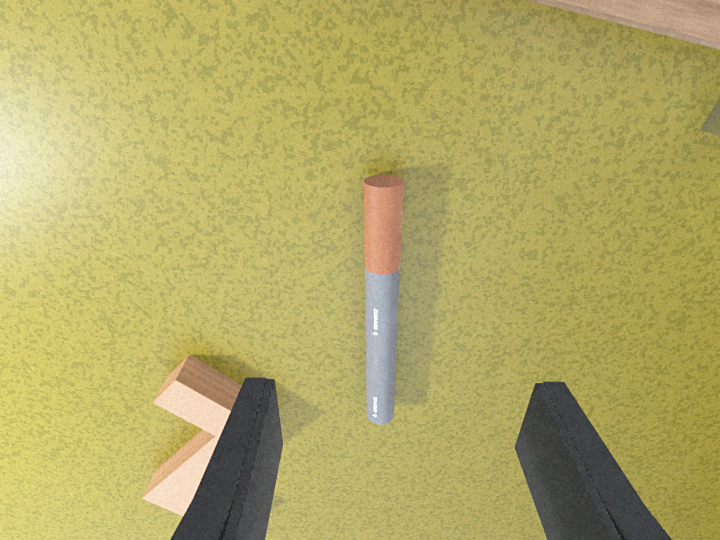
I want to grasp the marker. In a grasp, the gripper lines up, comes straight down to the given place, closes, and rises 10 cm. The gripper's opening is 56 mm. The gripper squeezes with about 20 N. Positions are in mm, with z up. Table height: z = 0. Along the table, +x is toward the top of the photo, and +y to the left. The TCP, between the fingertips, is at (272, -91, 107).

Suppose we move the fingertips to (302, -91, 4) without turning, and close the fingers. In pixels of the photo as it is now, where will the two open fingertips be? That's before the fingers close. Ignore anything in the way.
(316, 157) and (454, 159)

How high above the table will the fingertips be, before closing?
4 mm

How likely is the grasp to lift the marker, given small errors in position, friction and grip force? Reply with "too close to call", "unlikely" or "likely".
likely

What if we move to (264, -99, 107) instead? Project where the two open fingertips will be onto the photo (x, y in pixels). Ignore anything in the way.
(316, 436) and (549, 439)

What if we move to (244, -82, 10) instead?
(302, 283) and (422, 285)
